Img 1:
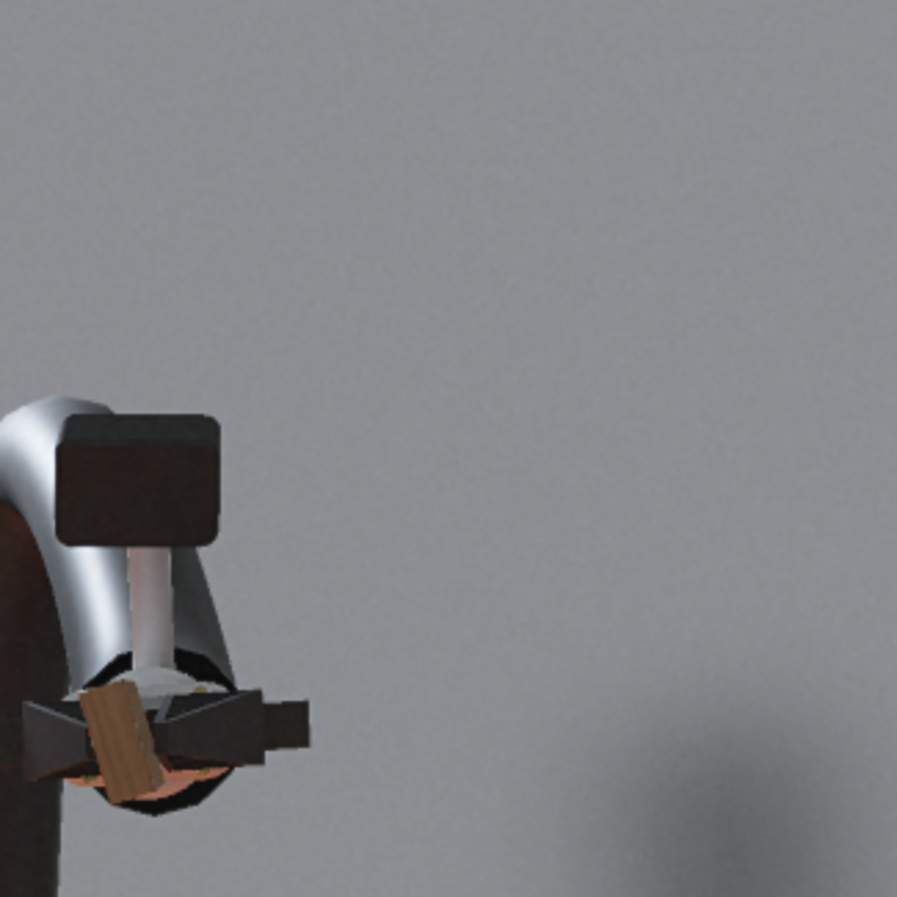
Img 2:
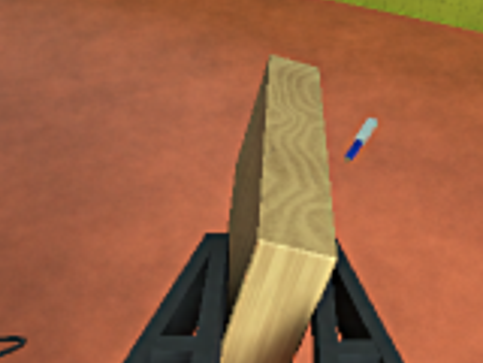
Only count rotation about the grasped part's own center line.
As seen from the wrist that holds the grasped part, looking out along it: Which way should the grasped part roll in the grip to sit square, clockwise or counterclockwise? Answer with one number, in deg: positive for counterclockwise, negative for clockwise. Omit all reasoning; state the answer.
14.8
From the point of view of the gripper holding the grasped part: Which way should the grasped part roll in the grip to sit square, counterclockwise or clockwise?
Counterclockwise
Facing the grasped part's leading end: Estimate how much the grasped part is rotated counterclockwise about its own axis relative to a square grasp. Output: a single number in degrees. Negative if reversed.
14.8
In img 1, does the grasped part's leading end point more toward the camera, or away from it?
Toward
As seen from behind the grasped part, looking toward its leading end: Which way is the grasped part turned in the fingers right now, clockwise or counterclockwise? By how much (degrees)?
14.8 deg clockwise
